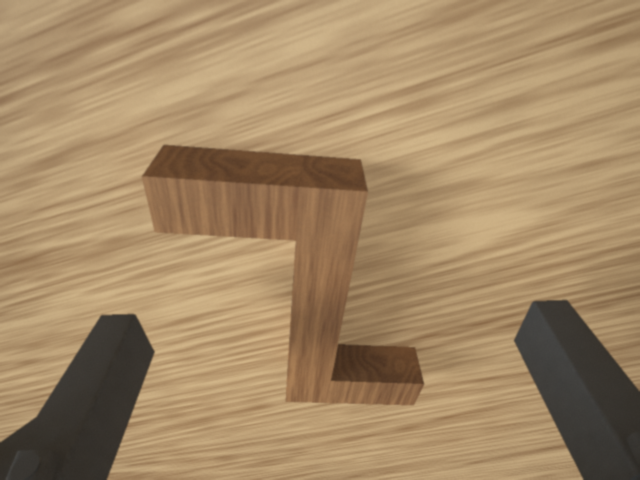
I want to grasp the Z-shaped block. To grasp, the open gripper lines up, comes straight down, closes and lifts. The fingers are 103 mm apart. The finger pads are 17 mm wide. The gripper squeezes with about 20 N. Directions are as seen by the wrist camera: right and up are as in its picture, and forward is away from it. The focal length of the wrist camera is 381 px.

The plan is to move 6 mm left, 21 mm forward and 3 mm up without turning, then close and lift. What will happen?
It's held firmly, and lifts cleanly.
